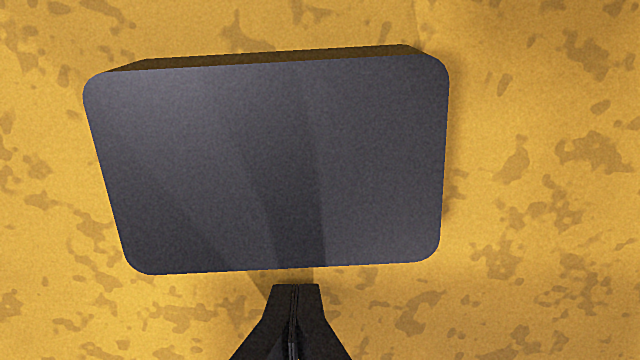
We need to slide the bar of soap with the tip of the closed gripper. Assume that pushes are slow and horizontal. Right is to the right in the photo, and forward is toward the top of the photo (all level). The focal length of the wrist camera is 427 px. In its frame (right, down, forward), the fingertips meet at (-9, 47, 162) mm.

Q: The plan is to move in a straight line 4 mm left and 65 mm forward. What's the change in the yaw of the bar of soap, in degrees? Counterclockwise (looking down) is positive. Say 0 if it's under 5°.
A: 0

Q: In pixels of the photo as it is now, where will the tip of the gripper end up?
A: (280, 141)

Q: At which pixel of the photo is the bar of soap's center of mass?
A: (277, 159)

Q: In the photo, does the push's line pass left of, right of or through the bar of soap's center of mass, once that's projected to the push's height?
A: Through it
